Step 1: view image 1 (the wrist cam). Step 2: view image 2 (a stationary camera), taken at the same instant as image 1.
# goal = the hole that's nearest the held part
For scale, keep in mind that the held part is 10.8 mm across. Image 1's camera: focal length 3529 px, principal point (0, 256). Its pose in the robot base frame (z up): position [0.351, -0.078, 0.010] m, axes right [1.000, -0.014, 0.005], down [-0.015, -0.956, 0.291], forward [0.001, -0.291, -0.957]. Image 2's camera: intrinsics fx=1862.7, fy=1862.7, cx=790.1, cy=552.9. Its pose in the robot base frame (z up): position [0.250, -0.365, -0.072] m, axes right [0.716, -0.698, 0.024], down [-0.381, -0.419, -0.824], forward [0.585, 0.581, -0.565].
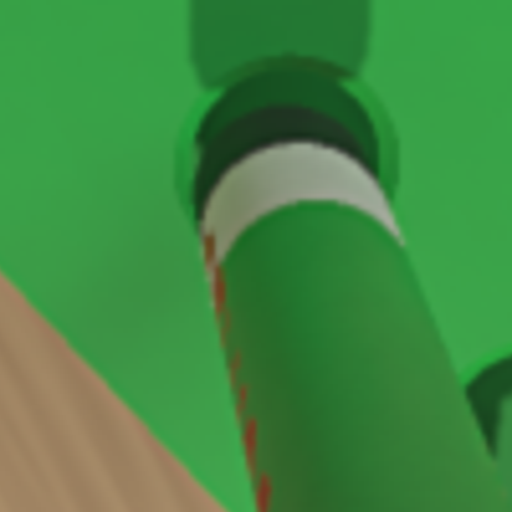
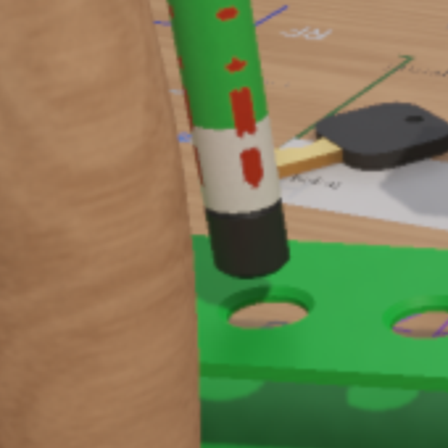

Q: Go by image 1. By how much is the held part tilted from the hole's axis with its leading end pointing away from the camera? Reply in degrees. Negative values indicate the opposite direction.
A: 1.2
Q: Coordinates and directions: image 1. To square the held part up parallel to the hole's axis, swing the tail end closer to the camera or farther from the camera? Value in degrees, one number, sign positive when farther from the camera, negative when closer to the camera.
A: 1.2
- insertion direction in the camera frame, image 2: [-0.02, 0.82, 0.57]
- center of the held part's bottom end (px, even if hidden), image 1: (281, 188)
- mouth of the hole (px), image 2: (266, 306)
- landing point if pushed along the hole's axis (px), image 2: (259, 307)
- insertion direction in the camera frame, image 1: [-0.01, -0.29, 0.96]
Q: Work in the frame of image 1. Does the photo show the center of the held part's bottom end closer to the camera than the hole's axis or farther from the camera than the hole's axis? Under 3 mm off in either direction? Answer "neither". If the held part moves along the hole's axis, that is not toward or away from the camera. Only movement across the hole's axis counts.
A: neither
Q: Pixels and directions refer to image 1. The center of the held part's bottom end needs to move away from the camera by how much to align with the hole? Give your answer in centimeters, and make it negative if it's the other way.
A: 0.06
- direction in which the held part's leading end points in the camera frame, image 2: [-0.01, 0.83, 0.56]
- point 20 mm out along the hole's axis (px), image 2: (247, 179)
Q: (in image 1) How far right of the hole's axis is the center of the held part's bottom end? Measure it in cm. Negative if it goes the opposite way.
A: -0.07
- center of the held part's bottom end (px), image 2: (253, 265)
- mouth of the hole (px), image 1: (286, 165)
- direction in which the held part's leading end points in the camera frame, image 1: [0.00, -0.27, 0.96]
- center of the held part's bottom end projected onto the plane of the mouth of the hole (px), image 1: (273, 159)
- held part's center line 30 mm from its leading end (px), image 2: (219, 63)
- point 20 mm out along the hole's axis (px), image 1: (316, 260)
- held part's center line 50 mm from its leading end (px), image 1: (366, 465)
